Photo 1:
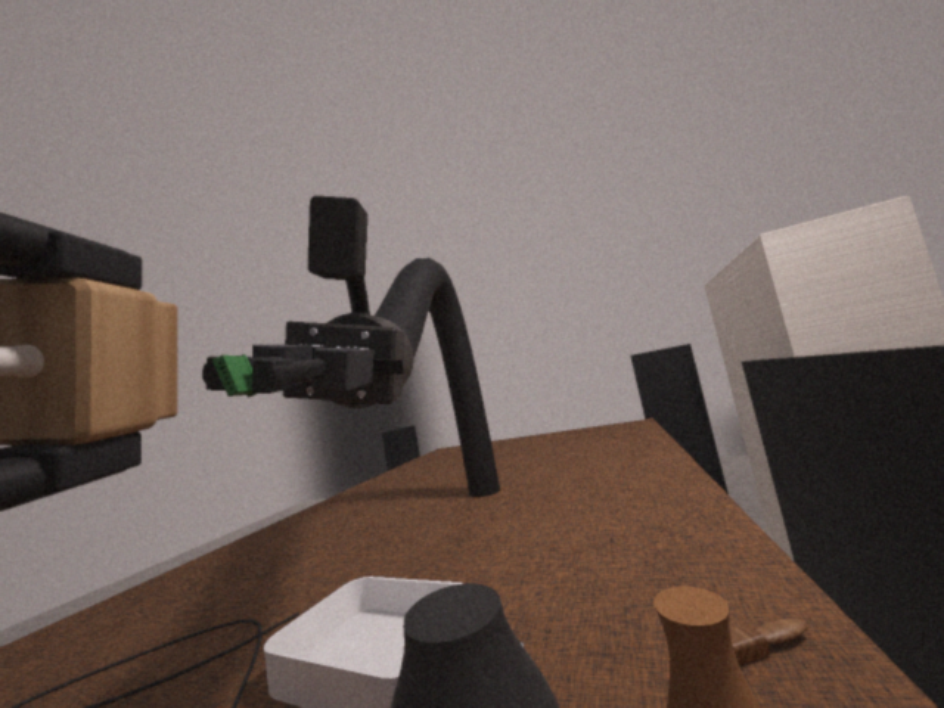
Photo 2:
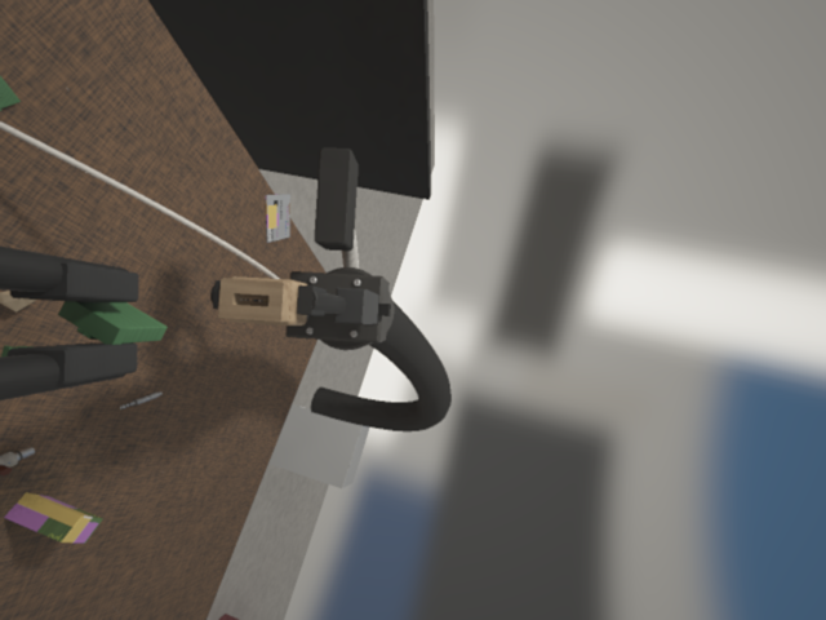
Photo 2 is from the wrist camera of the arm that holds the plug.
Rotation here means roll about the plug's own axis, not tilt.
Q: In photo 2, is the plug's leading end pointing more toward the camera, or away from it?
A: Away
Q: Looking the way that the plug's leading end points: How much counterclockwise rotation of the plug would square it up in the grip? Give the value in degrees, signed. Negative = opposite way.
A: 28
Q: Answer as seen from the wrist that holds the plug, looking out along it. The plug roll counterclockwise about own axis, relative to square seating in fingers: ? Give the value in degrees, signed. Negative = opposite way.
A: -28
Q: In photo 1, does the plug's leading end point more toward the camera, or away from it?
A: Toward
